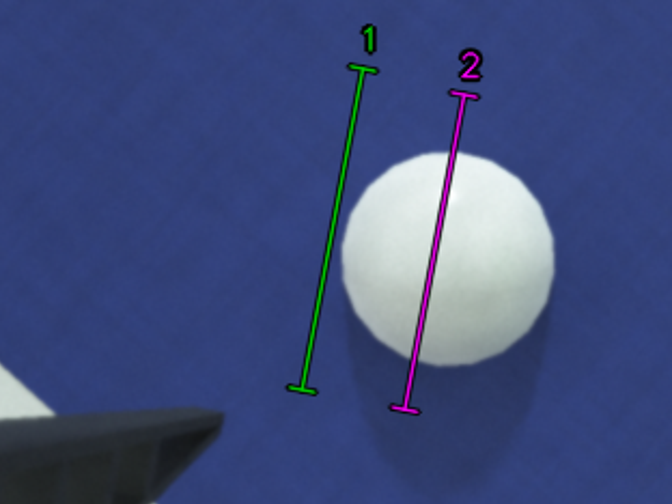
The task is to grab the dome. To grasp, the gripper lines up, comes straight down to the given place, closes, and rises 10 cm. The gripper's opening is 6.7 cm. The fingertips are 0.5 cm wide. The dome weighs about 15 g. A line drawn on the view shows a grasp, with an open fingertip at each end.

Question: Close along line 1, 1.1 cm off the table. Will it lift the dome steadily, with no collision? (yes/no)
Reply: no
